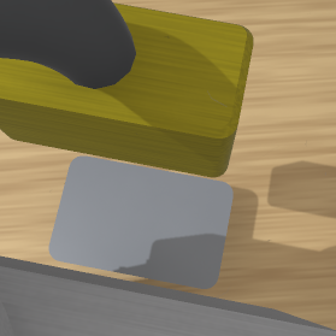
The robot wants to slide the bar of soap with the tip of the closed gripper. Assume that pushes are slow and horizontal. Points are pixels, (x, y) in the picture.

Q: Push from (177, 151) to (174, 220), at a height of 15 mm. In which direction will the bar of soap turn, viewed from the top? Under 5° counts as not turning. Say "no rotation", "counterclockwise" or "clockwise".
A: clockwise
